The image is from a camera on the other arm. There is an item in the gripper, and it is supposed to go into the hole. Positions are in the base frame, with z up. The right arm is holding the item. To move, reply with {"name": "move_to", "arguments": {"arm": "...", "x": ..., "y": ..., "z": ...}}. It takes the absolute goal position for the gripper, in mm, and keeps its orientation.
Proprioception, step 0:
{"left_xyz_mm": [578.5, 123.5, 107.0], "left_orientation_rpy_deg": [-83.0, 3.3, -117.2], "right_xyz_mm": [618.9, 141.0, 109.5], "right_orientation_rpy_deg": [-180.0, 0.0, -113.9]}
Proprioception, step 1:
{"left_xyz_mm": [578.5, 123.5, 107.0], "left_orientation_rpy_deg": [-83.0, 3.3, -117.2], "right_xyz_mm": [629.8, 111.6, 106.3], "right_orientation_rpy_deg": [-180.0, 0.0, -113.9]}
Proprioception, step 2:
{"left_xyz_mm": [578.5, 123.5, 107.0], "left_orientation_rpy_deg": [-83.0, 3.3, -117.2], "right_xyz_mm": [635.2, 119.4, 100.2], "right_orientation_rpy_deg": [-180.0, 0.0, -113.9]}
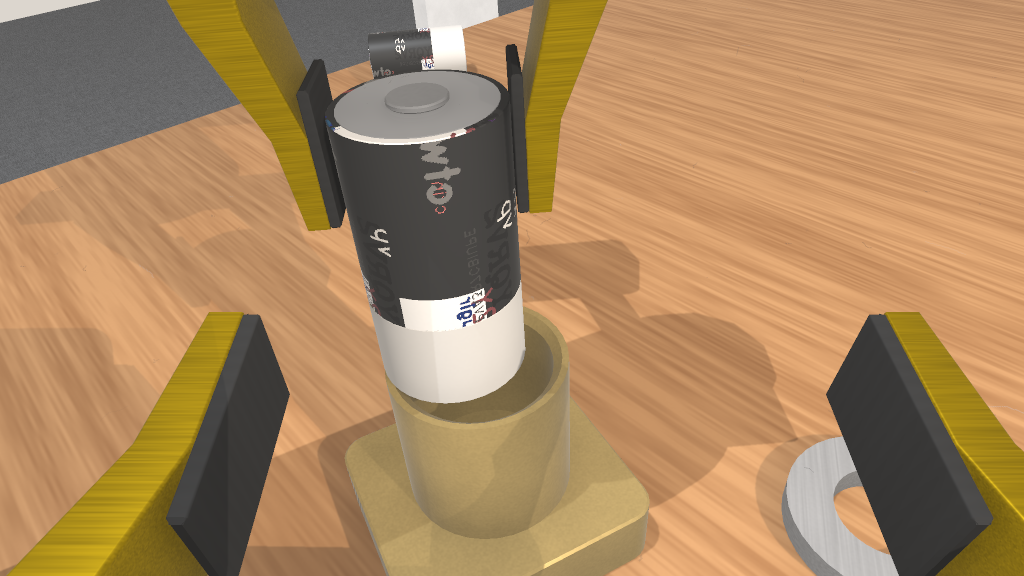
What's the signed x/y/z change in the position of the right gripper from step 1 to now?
[5.4, 7.8, -6.1]

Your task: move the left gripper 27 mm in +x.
{"name": "move_to", "arguments": {"arm": "left", "x": 605.5, "y": 123.5, "z": 107.0}}
